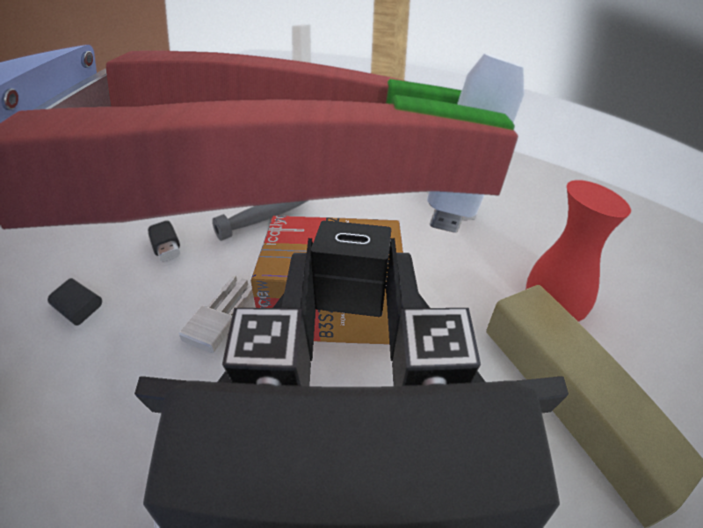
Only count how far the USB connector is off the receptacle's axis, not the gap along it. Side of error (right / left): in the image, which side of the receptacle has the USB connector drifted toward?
Right

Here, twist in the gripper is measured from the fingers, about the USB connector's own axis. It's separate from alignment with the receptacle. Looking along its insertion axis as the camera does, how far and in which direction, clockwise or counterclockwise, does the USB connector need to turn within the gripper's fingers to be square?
It needs to turn 6° counterclockwise in the fingers.

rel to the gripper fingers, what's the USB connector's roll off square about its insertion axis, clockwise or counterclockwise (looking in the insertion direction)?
clockwise

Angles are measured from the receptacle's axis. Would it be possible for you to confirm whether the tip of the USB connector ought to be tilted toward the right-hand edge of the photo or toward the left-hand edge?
It ought to be tilted toward the right-hand edge.

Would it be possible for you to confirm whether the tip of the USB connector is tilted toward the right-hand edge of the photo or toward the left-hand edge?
It is tilted toward the left-hand edge.
